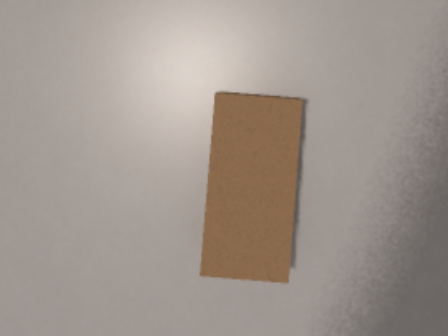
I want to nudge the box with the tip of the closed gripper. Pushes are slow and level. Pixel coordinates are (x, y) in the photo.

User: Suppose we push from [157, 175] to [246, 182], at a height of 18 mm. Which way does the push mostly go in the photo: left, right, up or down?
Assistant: right

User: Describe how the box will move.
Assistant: It slides along with almost no turn.
